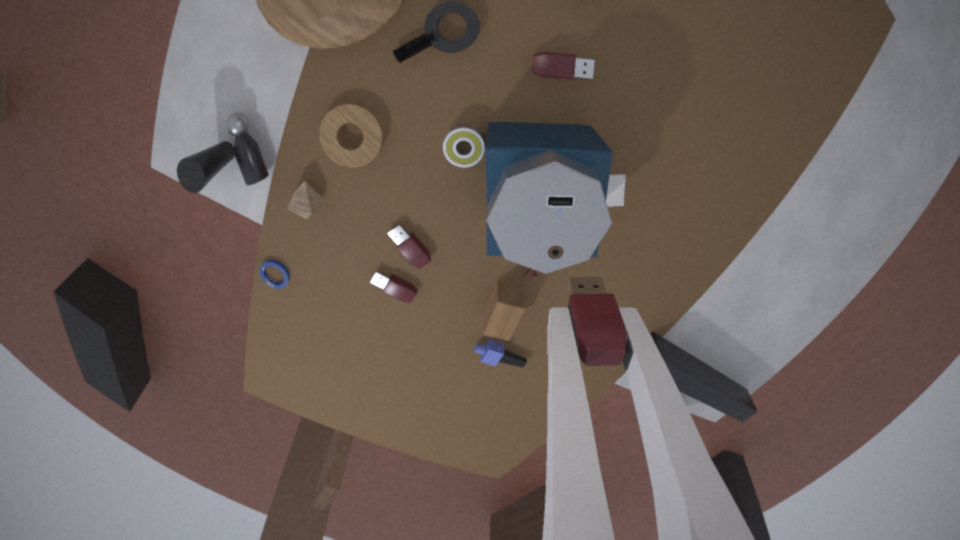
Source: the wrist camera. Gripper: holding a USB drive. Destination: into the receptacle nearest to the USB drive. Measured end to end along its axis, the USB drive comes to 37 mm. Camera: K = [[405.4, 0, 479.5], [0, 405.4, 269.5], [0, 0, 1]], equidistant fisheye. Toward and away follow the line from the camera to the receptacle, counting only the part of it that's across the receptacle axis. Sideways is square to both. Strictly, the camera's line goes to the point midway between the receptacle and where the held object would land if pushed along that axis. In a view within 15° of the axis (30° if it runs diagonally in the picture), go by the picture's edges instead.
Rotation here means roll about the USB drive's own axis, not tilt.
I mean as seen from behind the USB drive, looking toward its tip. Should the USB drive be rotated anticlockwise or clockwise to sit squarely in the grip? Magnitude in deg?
0°
